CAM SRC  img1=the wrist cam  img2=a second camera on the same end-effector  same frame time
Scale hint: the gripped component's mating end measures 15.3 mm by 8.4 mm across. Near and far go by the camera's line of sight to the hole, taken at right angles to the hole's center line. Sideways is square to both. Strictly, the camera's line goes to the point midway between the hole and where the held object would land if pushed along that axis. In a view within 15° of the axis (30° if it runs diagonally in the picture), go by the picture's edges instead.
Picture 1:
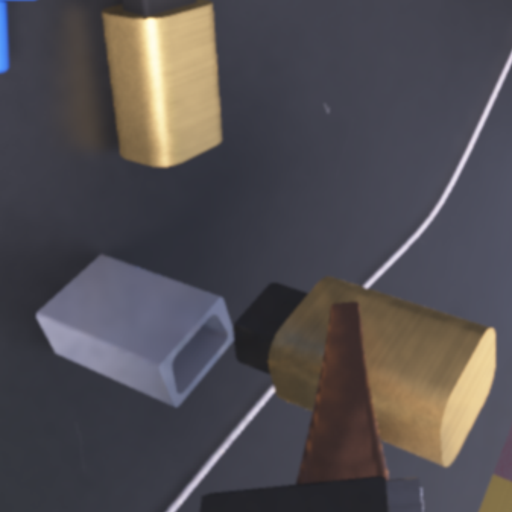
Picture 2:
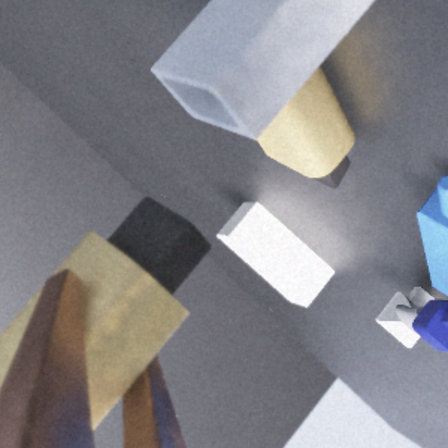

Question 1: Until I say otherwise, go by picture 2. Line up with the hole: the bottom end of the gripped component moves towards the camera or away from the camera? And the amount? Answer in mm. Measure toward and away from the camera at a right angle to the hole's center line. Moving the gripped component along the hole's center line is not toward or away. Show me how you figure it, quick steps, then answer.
Picture 2: tip at [180, 221], hole at [201, 102]
Picture 1: tip at [256, 318], hole at [199, 351]
Let g be the gap along the axis, d the offset away from picture 2's camera, and s the offset to the right in picture 2
s ≈ 10.1 mm
In picture 2 it looks 17.4 mm out along the axis: 0.97 g + 0.25 d - 0.01 s = 17.4
In picture 1 it looks -9.1 mm across the axis (down is positive): -1.0 d + 0.06 s = -9.1
Solving: g = 15.5 mm, d = 9.7 mm
Final answer: towards, 9.7 mm
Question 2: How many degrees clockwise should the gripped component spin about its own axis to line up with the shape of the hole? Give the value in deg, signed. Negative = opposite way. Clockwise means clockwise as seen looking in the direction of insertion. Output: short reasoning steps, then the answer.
Across its tip, its midline runs from [166, 207] to [193, 234]
Matched to the hole, that would run from [166, 207] to [193, 235]
So it's rolled about 2° clockwise
Final answer: -2
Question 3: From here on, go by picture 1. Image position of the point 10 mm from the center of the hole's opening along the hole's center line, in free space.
[239, 367]
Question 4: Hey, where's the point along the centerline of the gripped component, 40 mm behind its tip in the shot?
[460, 392]
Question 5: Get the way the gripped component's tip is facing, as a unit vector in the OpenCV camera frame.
[-0.87, -0.21, 0.44]
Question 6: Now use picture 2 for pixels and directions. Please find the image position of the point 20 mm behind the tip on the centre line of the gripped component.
[102, 313]
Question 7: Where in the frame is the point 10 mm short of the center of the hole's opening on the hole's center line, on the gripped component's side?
[161, 148]
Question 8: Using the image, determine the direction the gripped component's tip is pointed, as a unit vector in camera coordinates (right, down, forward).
[0.65, -0.74, 0.16]
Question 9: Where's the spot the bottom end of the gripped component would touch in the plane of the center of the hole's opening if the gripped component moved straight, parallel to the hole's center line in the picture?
[238, 152]
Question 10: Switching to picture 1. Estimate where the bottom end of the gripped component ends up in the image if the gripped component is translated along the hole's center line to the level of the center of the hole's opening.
[190, 294]
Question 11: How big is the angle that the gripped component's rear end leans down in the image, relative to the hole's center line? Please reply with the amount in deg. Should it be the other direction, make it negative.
0
